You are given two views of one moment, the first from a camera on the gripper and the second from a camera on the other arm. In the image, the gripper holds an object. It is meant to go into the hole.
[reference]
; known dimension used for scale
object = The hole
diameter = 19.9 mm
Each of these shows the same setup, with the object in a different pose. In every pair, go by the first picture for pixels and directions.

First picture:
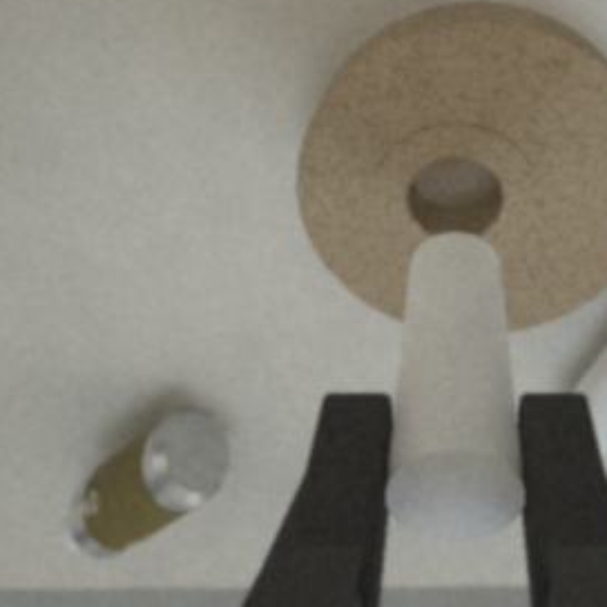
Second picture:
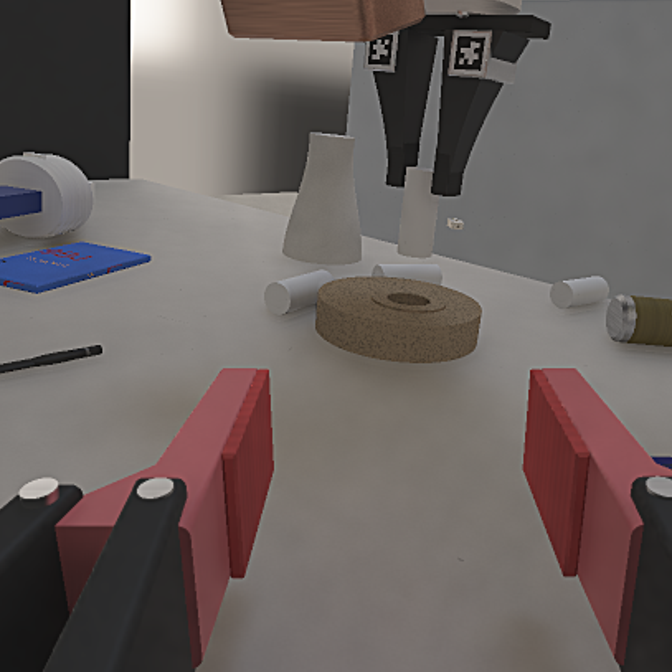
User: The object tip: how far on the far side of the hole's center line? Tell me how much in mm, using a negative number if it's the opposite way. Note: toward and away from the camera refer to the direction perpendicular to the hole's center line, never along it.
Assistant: 0.0
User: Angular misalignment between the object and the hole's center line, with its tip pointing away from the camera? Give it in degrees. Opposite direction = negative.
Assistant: 0

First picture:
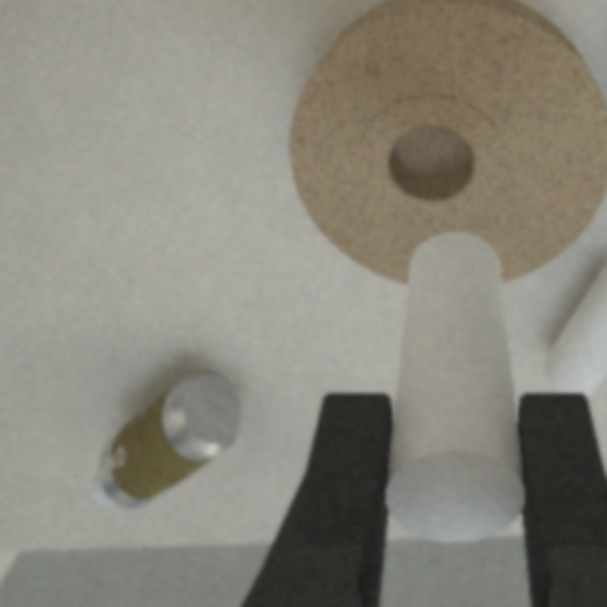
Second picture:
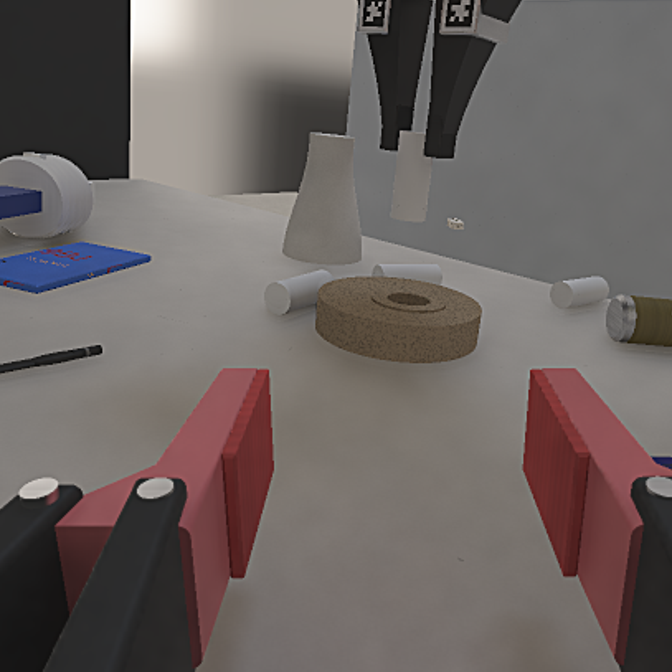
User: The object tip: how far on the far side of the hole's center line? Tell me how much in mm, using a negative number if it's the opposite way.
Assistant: -0.8
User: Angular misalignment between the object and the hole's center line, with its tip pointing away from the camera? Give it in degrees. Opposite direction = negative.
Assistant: 0

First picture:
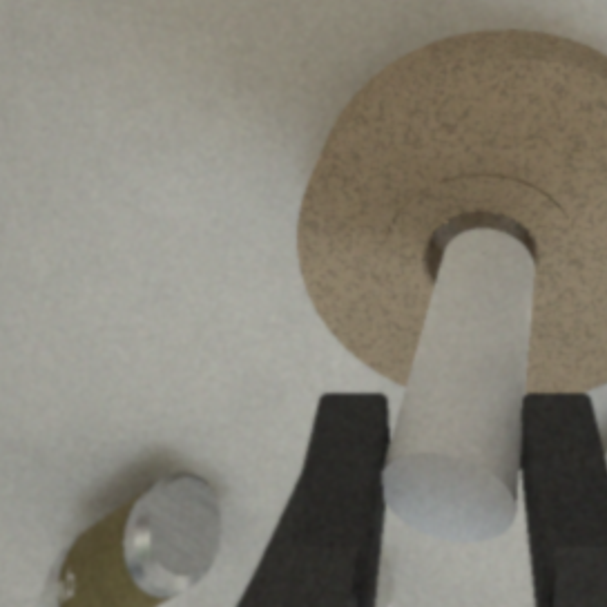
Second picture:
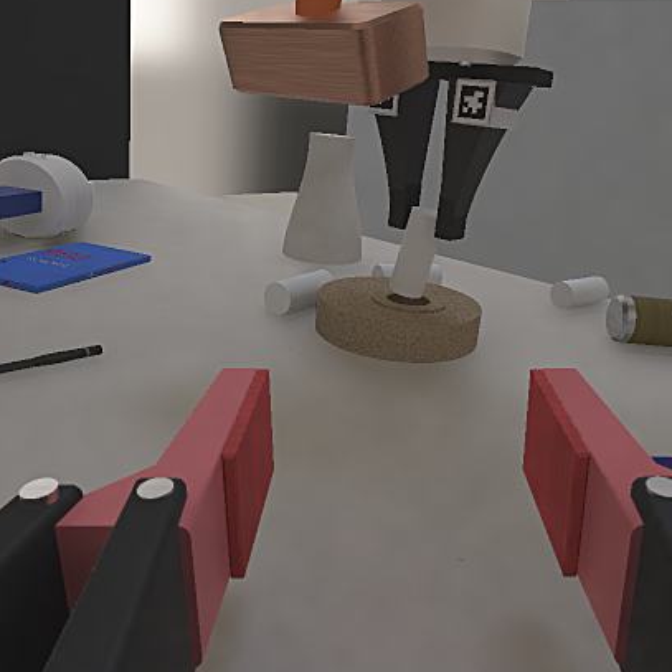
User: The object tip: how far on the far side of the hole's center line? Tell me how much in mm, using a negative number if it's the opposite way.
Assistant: -1.9
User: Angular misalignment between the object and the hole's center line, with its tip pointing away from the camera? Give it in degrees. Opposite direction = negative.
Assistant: -2
